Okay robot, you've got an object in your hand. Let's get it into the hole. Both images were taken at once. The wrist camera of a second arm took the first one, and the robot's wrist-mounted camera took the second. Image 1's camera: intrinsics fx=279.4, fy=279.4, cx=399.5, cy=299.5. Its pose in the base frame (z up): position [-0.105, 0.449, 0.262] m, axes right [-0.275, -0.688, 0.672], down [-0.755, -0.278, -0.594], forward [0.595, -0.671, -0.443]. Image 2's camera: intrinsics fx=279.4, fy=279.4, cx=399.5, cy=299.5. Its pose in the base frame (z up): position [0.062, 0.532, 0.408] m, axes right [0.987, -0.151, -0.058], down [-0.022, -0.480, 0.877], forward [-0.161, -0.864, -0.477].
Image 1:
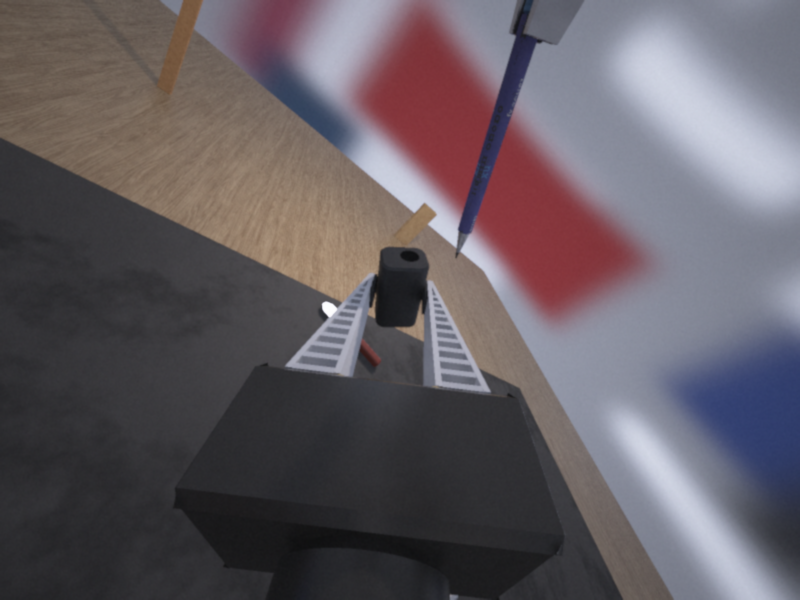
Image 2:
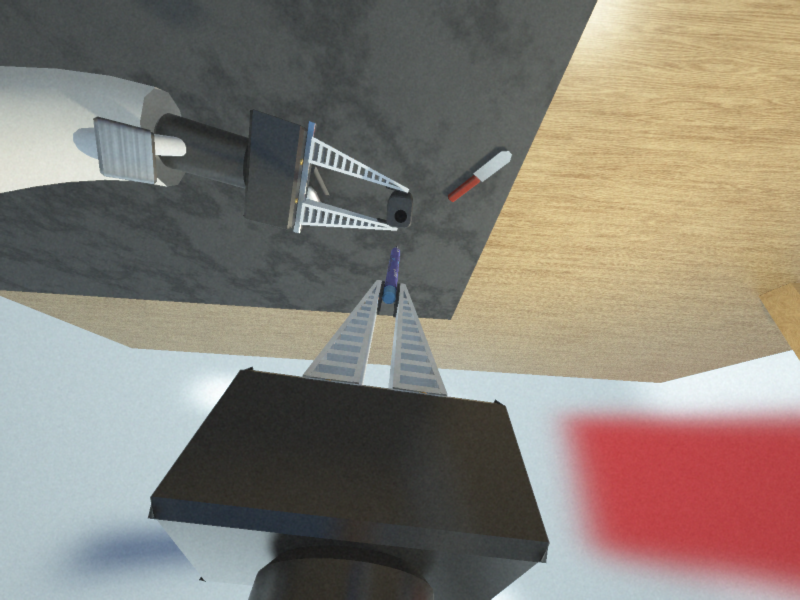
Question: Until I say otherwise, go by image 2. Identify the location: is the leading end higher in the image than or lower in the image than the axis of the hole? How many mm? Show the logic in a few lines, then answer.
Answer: Leading end at [396, 246], hole at [400, 216]
Gap along the axis ≈ 0.9 mm
Pushed straight in, it lands at [396, 246]
Its miss has a component of 29.7 px down in the image
Scale that way ≈ 0.99 px/mm
Offset = 29.7 / 0.99 = 30.0 mm
So: 30.0 mm lower
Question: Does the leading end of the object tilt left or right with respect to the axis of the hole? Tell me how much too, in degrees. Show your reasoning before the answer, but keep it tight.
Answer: Leading end at [396, 246]
50 mm back along its center line: [394, 261]
If it were straight, that would be at [394, 261]
The difference has a component of 0.0 px left
At about 1.14 px/mm, that's 0.0 / 1.14 = 0.0 mm
Its back end leans asin(0.0 / 50) = 0° that way
So: 0°
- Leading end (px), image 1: [455, 258]
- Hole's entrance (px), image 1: [409, 256]
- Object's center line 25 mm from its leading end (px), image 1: [467, 223]
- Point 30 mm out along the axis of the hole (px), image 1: [417, 212]
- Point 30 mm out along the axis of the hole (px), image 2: [399, 222]
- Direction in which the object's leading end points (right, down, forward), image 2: [0.03, -0.44, 0.90]
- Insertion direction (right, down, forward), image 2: [0.03, -0.44, 0.90]
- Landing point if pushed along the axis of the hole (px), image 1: [455, 259]
